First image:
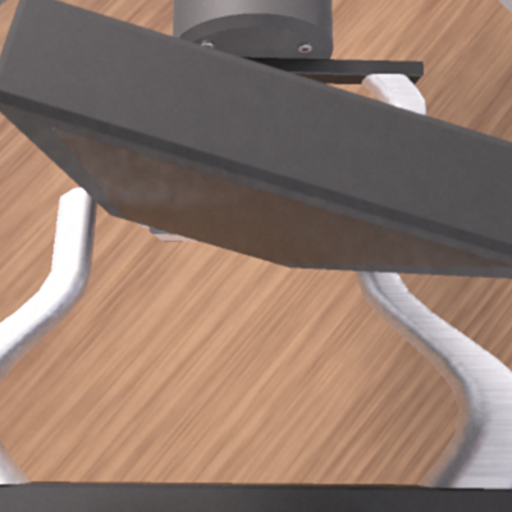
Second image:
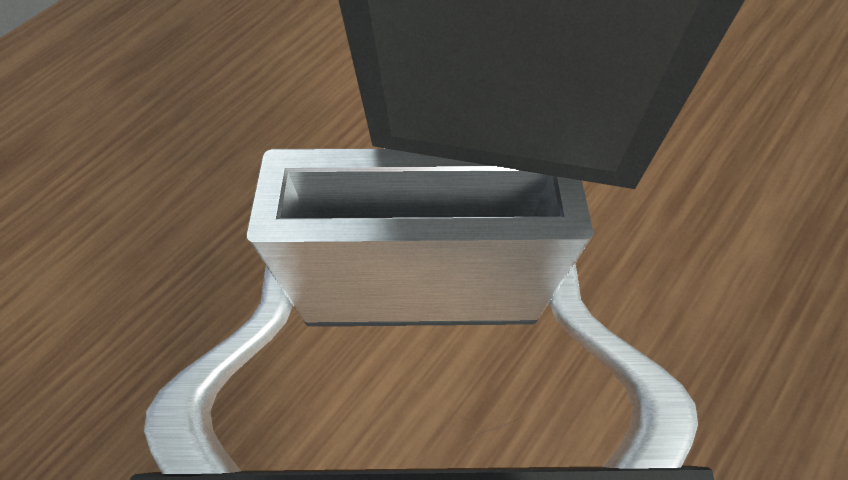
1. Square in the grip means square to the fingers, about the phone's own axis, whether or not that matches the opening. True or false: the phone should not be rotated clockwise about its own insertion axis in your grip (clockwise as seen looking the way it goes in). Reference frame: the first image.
True
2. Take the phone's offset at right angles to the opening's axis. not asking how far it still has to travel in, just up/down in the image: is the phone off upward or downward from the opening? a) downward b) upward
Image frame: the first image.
a
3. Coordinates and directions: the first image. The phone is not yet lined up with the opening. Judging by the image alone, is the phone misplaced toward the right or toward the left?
Toward the left
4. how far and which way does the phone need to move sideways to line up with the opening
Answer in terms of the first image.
17.2 mm right
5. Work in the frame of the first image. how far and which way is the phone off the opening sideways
17.2 mm left
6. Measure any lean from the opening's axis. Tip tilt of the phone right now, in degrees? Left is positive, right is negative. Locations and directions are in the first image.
+3°
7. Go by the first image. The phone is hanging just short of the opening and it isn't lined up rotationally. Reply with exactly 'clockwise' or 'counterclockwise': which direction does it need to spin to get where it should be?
counterclockwise
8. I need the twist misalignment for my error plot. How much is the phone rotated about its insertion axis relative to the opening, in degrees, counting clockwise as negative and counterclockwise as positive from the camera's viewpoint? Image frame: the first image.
-15°
